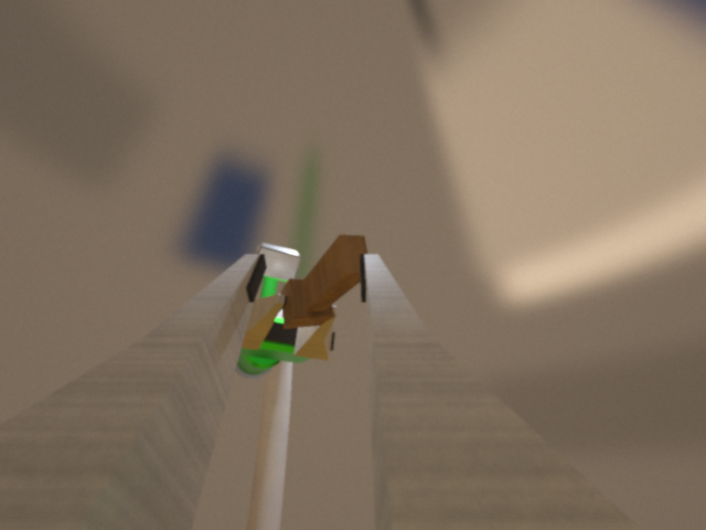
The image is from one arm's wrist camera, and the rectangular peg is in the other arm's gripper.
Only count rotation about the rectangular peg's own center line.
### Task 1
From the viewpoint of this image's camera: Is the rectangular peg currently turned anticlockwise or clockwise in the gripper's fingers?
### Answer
Anticlockwise
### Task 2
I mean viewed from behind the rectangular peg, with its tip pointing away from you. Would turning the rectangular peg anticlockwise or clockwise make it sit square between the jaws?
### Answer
Anticlockwise
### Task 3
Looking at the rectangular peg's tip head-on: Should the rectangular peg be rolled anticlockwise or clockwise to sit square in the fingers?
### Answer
Clockwise
